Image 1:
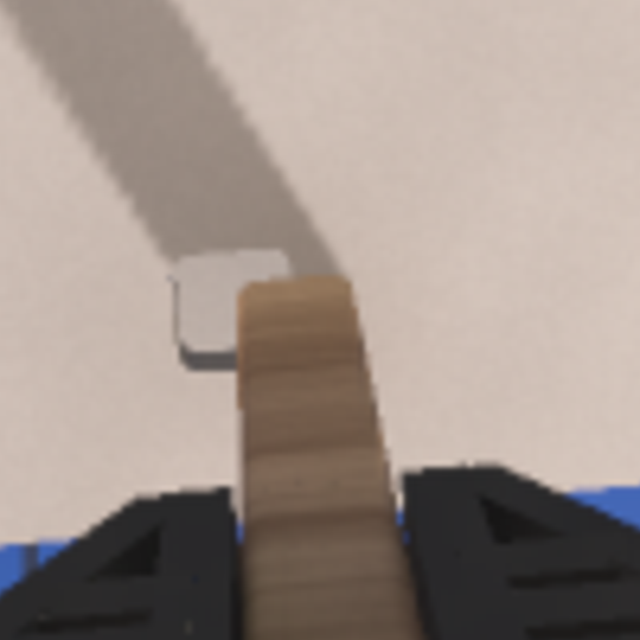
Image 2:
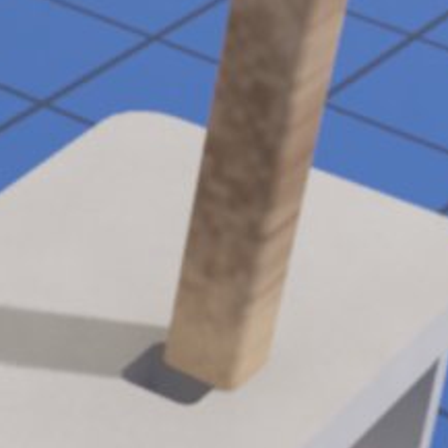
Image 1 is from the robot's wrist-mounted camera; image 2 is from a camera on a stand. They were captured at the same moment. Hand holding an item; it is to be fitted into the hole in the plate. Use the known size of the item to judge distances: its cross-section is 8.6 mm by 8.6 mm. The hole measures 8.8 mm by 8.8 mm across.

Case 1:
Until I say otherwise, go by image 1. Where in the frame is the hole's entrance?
(234, 310)
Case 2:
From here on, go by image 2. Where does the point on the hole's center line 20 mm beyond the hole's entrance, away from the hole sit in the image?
(199, 201)
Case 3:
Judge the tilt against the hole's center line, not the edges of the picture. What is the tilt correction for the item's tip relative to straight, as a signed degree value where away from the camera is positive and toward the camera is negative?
-2°
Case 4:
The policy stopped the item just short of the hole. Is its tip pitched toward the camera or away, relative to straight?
Its tip is pitched away from the camera.
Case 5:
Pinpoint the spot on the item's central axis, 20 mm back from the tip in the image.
(250, 191)
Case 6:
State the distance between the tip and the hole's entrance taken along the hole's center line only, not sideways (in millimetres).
0
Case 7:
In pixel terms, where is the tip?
(216, 358)
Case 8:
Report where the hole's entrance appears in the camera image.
(174, 373)
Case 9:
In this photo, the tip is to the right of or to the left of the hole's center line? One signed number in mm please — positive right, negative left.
4
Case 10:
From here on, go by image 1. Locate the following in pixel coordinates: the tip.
(298, 334)
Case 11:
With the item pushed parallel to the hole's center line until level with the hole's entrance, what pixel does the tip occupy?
(298, 333)
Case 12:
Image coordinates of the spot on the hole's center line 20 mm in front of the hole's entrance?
(237, 368)
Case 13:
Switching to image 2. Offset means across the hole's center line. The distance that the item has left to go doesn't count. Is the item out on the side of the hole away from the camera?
Yes
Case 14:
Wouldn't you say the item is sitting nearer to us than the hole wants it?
No
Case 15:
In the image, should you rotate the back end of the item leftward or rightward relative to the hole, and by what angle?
Leftward, 2°
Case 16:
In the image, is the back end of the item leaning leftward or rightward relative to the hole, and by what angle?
Rightward, 2°
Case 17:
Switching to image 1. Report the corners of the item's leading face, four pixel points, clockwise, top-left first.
(234, 283), (352, 272), (361, 385), (245, 396)
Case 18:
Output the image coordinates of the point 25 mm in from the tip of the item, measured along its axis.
(309, 430)
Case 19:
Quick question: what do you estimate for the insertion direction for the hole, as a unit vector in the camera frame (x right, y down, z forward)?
[-0.03, -0.17, 0.99]
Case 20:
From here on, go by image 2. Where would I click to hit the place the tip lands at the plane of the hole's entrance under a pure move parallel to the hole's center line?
(215, 361)
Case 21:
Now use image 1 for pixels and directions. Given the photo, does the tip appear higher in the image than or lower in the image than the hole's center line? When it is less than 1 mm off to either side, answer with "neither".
lower
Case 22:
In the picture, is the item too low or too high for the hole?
It's too low in the picture.
